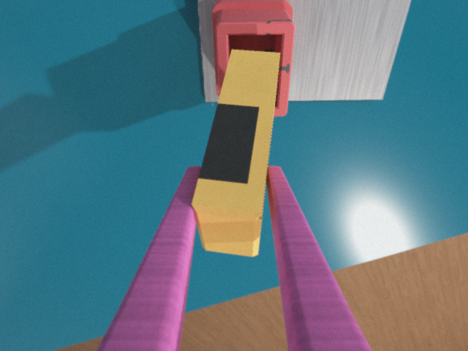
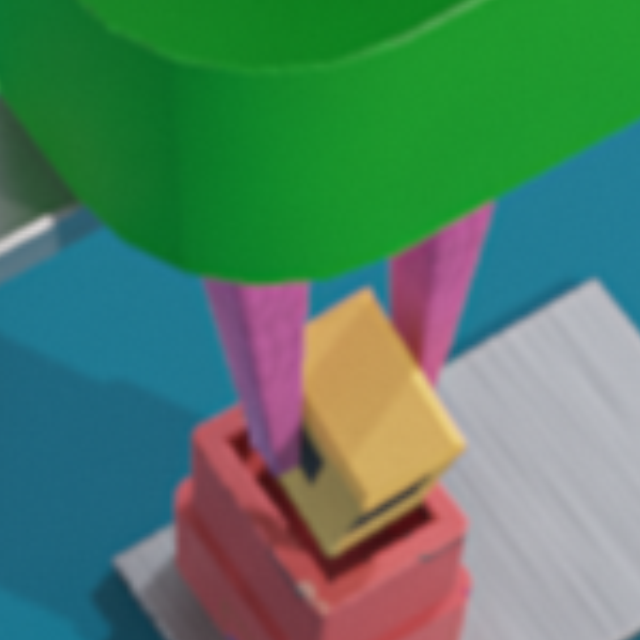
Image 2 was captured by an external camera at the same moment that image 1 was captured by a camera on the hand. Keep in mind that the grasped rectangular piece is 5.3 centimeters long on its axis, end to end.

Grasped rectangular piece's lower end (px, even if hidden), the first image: (255, 79)
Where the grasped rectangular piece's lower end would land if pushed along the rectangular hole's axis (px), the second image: (328, 477)
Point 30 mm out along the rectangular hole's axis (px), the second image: (341, 370)
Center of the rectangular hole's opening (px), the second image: (329, 479)
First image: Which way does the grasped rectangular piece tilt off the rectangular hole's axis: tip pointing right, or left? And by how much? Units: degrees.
Right, 11 degrees
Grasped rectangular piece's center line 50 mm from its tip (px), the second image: (364, 402)
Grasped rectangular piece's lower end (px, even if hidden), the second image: (330, 459)
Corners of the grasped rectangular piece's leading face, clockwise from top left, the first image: (236, 50), (276, 53), (271, 103), (237, 100)
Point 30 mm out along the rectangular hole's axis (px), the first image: (260, 118)
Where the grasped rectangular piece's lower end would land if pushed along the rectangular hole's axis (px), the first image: (254, 73)
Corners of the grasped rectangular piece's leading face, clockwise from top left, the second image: (253, 420), (328, 374), (406, 498), (331, 545)
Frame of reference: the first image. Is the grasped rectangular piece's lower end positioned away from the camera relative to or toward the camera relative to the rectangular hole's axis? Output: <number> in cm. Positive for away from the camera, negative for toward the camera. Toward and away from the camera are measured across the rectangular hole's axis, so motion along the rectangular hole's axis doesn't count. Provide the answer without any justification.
-0.04
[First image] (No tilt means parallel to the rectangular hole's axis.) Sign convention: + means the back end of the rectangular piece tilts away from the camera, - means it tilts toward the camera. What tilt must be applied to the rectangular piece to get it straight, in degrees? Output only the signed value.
-15
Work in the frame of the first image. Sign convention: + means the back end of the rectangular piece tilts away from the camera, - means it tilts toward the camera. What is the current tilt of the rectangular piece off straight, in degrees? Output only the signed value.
+15
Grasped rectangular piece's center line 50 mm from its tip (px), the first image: (230, 223)
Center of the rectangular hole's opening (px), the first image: (254, 74)
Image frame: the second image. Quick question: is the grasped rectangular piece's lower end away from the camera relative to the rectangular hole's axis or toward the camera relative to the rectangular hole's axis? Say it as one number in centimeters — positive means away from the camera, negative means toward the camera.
0.03
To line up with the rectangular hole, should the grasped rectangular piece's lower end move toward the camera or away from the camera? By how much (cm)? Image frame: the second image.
Toward, 0.03 cm
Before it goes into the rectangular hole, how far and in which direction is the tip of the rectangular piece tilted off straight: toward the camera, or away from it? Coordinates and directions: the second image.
19° away from the camera
